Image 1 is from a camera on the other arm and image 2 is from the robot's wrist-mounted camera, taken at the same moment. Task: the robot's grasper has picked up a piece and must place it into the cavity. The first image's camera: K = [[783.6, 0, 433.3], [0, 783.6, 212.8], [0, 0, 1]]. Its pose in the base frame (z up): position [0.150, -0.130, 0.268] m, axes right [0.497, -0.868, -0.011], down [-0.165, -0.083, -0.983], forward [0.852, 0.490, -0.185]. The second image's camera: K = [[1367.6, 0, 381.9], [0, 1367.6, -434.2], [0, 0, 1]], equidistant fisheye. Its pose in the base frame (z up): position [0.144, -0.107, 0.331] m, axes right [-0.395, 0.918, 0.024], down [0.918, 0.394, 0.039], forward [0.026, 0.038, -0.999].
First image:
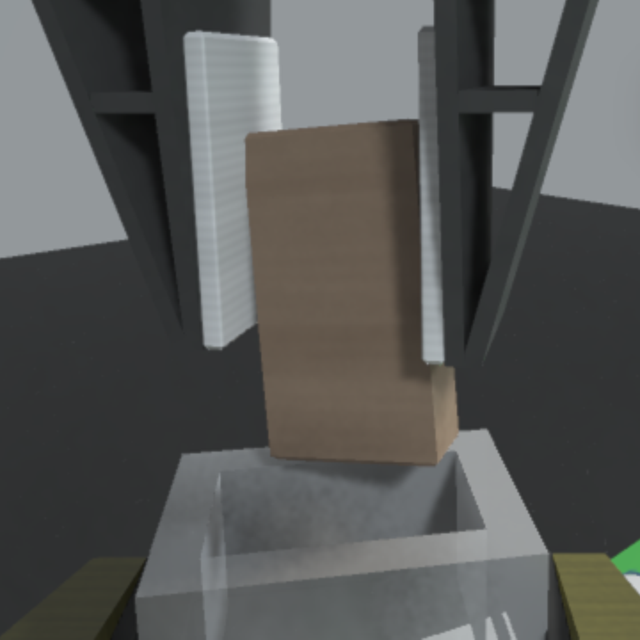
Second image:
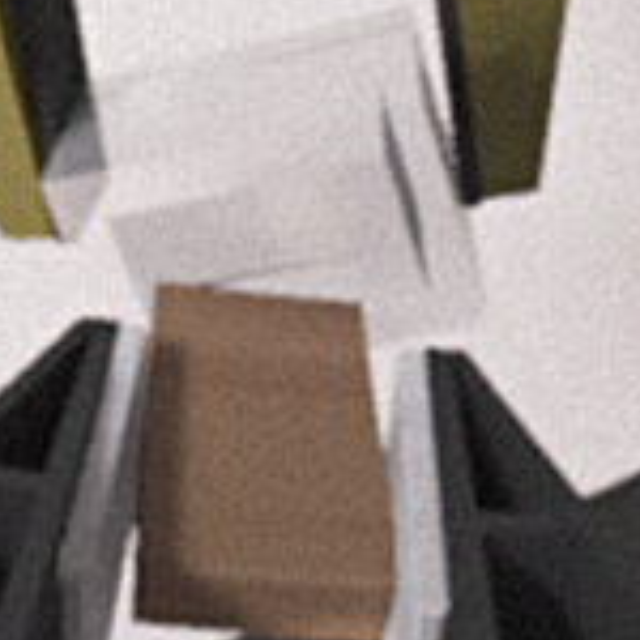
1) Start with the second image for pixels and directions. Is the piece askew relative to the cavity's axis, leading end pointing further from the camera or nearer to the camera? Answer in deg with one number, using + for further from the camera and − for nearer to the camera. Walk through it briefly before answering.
If it were straight, the piece would be seen about 34° from end-on
It's seen about 40° from end-on
Its rear end leans 40 - 34 = 6° further from the camera, so its leading end points nearer to the camera
So: -6

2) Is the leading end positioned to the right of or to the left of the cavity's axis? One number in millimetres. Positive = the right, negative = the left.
-0.7

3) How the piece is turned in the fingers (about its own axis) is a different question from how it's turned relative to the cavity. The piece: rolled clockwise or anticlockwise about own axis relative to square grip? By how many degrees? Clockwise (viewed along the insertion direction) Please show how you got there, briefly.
Across its leading end, its midline runs from (158,309) to (347,329)
Square in the fingers, that would run from (157,315) to (348,323)
So it's rolled about 5° clockwise
So: clockwise, 5°

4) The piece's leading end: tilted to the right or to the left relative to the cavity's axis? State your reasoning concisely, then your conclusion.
Leading end at (253,320)
30 mm back along its center line: (263,579)
If it were straight, that would be at (228,552)
The difference has a component of 38.1 px to the right
At about 14.87 px/mm, that's 38.1 / 14.87 = 2.6 mm
Its rear end leans asin(2.6 / 30) = 5° that way, so its leading end points to the left
So: left

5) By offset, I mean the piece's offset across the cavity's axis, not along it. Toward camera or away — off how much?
5.1 mm away from the camera.

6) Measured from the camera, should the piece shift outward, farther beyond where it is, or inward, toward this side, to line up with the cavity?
Inward

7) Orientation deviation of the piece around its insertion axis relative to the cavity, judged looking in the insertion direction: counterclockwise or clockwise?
clockwise

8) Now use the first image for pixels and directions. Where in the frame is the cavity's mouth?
(343,497)

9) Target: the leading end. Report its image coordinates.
(366,450)

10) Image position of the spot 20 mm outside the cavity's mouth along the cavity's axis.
(336,297)

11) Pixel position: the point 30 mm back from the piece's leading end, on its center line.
(341,155)

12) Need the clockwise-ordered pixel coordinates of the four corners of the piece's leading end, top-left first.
(278,459), (307,436), (452,441), (434,467)

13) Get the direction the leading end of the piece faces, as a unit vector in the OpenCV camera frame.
[0.07, 0.99, 0.08]

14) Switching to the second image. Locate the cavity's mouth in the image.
(267,259)

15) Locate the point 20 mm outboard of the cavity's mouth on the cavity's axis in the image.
(254,395)

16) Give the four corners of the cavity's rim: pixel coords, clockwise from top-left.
(104,217), (383,155), (429,295), (160,351)

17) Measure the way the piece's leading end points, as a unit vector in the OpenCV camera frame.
[-0.10, -0.14, 0.99]

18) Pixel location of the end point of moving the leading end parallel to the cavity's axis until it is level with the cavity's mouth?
(254,305)

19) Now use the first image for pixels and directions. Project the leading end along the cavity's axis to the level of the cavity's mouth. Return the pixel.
(366,472)
